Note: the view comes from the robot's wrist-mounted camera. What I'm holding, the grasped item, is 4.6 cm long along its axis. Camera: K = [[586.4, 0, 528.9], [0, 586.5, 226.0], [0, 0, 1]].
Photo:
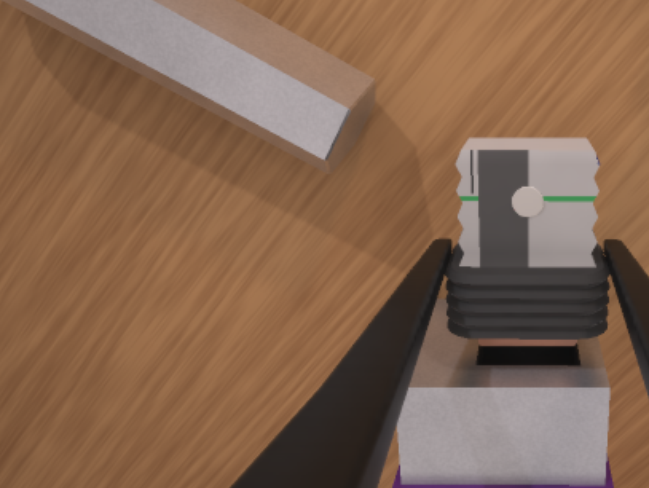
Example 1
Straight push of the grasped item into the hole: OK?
Yes. It's lined up and straight, so slide it straight in.
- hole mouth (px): (528, 347)
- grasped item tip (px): (527, 331)
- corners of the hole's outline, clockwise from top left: (482, 332), (574, 333), (579, 364), (477, 364)
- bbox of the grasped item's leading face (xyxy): [480, 319, 574, 346]
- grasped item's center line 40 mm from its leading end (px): (527, 169)
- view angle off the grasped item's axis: 63°
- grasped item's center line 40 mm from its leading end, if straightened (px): (528, 170)
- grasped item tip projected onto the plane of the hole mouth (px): (527, 348)
